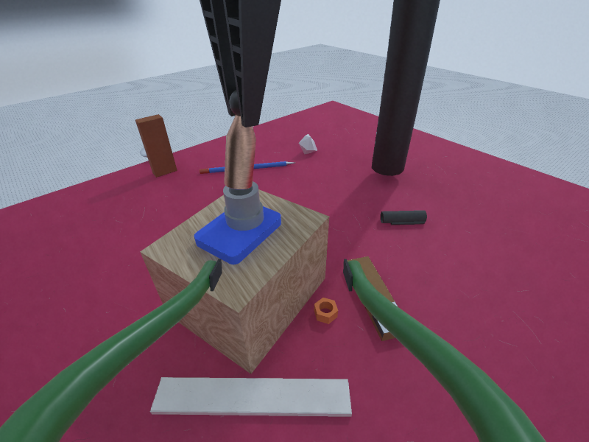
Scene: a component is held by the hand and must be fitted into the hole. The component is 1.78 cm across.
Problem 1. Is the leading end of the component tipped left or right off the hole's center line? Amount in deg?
Left, 10.9°
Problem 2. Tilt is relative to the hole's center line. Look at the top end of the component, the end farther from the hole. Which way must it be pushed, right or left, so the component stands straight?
Left
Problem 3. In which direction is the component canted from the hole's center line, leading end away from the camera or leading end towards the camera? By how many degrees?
Towards, 8.5°
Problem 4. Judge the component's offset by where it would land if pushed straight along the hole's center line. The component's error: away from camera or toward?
Toward the camera.
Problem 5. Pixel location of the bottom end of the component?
(238, 184)
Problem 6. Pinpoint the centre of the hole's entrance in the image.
(240, 188)
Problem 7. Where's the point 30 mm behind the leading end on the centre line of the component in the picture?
(241, 138)
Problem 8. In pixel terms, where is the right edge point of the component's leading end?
(251, 185)
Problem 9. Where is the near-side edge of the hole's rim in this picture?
(241, 195)
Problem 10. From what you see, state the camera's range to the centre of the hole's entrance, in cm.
25.2 cm
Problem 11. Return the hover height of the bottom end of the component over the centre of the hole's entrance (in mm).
24 mm
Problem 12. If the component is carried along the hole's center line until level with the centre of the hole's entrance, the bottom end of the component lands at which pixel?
(242, 214)
